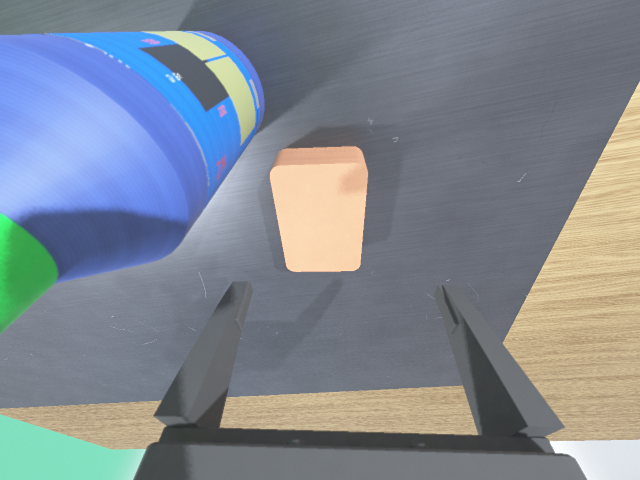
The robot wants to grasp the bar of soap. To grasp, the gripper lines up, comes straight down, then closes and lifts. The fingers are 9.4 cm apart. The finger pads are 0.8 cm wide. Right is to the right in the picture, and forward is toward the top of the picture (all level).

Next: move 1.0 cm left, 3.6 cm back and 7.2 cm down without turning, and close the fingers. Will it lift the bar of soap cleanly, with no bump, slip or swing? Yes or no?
Yes

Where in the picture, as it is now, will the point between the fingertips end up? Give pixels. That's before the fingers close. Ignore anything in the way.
[324, 245]
